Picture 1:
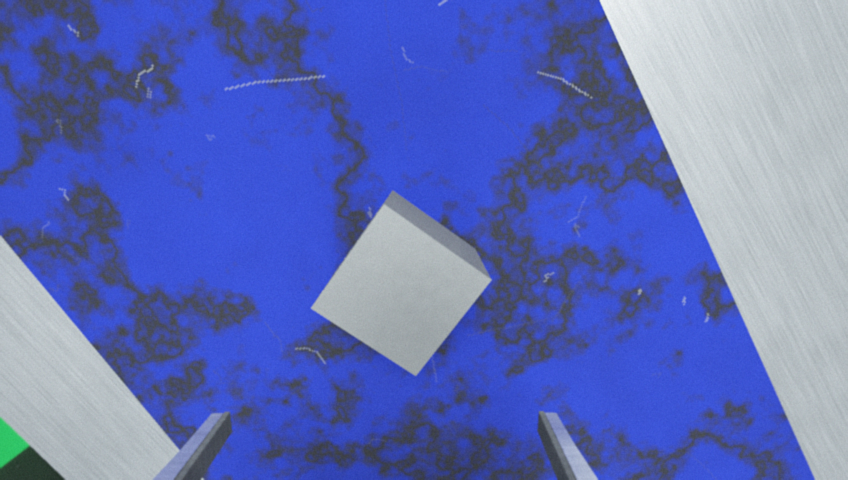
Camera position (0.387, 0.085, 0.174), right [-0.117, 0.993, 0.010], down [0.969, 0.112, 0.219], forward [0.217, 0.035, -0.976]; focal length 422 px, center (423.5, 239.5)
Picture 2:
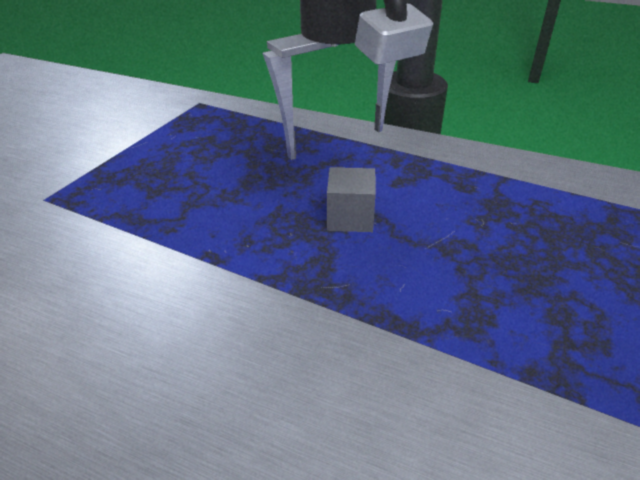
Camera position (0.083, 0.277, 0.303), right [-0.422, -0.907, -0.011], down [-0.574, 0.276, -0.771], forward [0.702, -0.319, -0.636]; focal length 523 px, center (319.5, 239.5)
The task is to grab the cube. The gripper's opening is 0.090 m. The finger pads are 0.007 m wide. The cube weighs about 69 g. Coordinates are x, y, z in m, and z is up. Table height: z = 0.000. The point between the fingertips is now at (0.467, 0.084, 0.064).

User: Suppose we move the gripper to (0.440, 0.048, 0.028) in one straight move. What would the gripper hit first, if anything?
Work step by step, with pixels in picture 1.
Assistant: Path of the gripper's tip: (385, 420) to (300, 282)
Height above the table: 0.064 m to 0.028 m
After 0.038 m, a finger hits the cube at (460, 317).
Answer: The cube

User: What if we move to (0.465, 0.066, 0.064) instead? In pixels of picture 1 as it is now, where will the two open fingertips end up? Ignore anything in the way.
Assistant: (166, 407) and (475, 407)

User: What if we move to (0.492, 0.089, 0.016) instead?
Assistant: (292, 401) and (507, 401)

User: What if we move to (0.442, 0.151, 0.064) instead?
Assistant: (468, 364) and (780, 364)

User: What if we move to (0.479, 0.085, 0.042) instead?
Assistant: (260, 408) and (516, 408)

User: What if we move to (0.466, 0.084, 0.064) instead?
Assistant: (231, 418) and (537, 418)

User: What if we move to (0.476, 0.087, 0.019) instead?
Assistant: (285, 370) and (508, 370)

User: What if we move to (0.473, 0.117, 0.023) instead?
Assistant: (359, 374) and (587, 374)
